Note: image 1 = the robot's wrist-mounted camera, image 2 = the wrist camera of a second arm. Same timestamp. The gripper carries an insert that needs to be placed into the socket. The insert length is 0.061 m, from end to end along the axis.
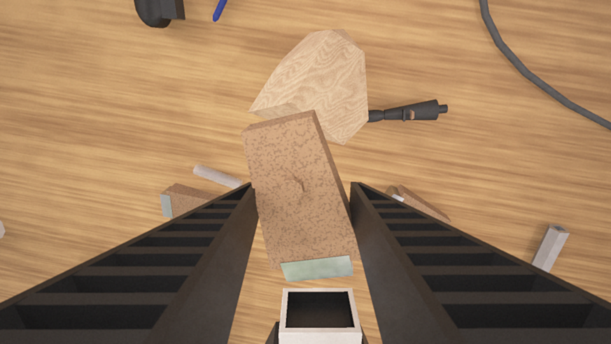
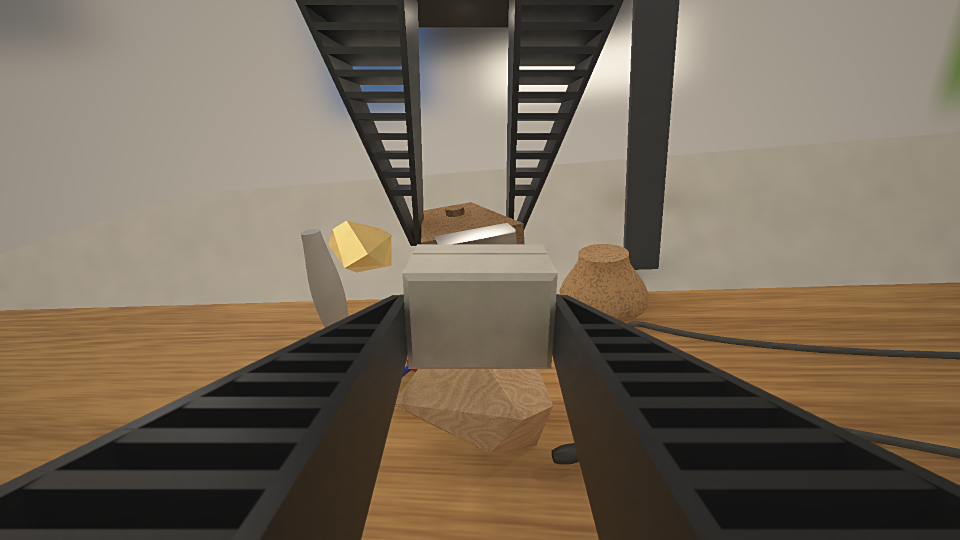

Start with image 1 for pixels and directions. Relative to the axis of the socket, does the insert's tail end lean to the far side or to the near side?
near side
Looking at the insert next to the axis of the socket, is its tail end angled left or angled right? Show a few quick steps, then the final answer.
Leading end at (321, 263)
50 mm back along its center line: (287, 151)
If it were straight, that would be at (324, 145)
The difference has a component of 35.9 px left
At about 2.95 px/mm, that's 35.9 / 2.95 = 12.2 mm
Its tail end leans asin(12.2 / 50) = 14° that way, so its leading end points right
Final answer: left
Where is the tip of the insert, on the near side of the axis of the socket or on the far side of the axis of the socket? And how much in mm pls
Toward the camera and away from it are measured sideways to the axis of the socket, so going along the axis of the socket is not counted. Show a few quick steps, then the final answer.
Image 1: leading end at (321, 263), socket at (318, 308)
Image 2: leading end at (481, 261), socket at (479, 285)
Let g be the gap along the axis, d the offset away from image 1's camera, and s the offset to the right in image 1
s ≈ 0.4 mm
In image 1 it looks 16.2 mm out along the axis: 0.66 g + 0.75 d = 16.2
In image 2 it looks 7.8 mm out along the axis: 0.37 g - 0.93 d + 0.07 s = 7.8
Solving: g = 23.4 mm, d = 1.0 mm
Final answer: far side, 1.0 mm
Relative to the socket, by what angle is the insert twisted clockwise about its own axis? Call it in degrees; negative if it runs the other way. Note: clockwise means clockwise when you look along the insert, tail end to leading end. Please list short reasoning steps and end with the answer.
Across its leading end, its midline runs from (292, 267) to (351, 260)
Matched to the socket, that would run from (291, 269) to (350, 257)
So it's rolled about 7° clockwise
Final answer: 7
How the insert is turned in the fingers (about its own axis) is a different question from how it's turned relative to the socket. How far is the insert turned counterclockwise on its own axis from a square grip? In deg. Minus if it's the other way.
-7
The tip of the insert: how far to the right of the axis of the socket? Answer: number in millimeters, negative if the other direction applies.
0.4
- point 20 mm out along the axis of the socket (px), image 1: (319, 271)
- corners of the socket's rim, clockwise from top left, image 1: (287, 291), (347, 291), (355, 327), (285, 328)
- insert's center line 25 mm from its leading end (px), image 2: (465, 239)
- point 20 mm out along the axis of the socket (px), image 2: (479, 262)
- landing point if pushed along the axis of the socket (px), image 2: (481, 288)
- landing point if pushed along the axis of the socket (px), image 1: (319, 306)
